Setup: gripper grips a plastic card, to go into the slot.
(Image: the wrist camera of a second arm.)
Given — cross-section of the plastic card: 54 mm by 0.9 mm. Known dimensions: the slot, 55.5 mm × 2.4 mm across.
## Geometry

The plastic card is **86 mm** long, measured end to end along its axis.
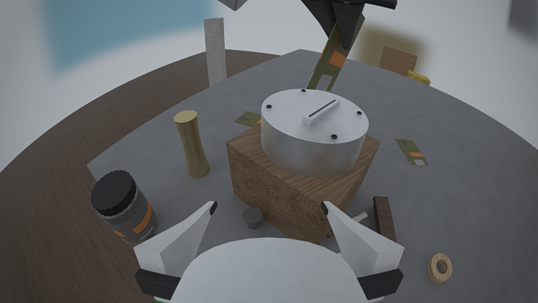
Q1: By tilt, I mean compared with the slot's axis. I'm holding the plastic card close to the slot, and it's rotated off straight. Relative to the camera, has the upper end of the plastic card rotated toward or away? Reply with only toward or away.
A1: away
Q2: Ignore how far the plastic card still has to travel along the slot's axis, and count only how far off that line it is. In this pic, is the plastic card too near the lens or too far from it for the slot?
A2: Too near
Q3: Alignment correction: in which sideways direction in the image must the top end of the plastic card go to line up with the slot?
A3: Left
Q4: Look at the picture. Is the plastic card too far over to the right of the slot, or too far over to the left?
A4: left
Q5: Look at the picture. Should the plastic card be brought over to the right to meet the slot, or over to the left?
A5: right
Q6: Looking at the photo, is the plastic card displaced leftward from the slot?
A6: Yes
